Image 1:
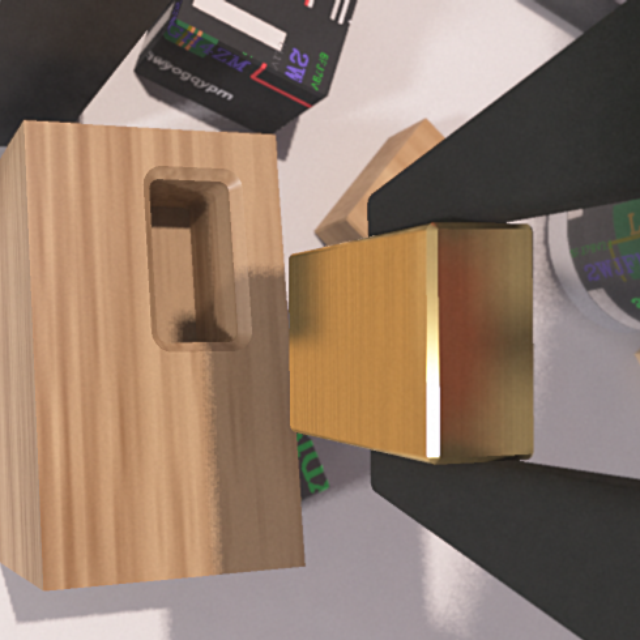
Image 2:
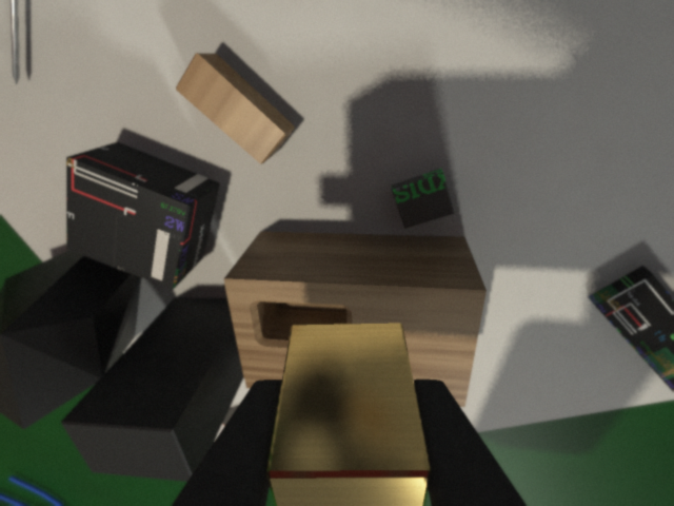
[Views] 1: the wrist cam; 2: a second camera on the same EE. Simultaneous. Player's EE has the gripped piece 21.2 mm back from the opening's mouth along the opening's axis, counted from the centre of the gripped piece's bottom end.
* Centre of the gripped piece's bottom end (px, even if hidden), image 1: (328, 342)
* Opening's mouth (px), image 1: (198, 258)
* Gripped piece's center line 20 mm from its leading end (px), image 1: (395, 342)
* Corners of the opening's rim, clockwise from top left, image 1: (152, 175), (232, 178), (243, 340), (161, 341)
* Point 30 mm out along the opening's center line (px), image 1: (278, 218)
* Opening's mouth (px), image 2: (301, 326)
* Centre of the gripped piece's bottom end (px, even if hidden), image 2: (347, 341)
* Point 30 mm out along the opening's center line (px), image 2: (278, 394)
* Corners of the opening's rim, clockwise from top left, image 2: (254, 304), (346, 309), (347, 348), (260, 342)
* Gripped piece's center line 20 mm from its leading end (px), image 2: (347, 404)
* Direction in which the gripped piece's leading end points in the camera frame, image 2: [0.02, -0.54, 0.84]
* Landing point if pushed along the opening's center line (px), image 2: (354, 298)
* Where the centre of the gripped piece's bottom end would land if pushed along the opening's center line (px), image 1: (265, 354)

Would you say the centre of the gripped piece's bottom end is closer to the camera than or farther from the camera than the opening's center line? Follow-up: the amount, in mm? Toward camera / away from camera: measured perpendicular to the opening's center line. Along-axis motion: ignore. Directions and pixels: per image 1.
7.2 mm farther

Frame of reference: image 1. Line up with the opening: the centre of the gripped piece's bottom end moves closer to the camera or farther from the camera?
Closer

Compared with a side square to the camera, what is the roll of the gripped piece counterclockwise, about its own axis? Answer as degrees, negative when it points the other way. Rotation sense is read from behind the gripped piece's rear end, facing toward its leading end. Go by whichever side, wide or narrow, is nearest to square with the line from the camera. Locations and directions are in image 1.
+1

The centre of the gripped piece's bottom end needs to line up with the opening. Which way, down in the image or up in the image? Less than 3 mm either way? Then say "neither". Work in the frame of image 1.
Up

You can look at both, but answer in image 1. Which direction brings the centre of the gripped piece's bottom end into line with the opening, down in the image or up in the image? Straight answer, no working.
Up

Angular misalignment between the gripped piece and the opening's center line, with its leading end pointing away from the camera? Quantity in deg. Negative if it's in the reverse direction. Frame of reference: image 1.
+7

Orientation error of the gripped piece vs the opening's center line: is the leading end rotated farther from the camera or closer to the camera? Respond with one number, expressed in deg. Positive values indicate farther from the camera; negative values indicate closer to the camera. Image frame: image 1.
+7

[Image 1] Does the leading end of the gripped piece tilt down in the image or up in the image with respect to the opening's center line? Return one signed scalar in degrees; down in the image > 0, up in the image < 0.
-5
